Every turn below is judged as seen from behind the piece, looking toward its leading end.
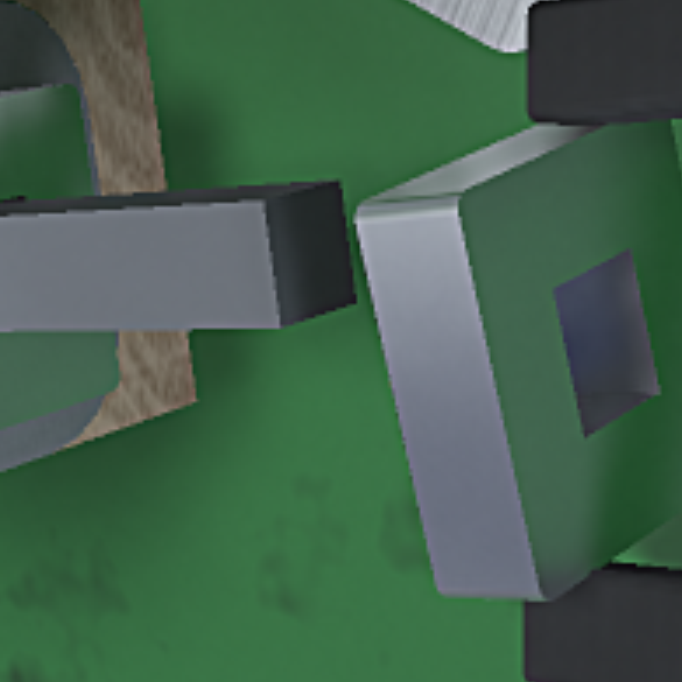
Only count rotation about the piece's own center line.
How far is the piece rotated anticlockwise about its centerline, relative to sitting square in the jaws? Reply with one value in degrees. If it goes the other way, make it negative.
17.0

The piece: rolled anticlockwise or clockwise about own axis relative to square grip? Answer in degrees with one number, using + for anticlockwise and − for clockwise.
17.0
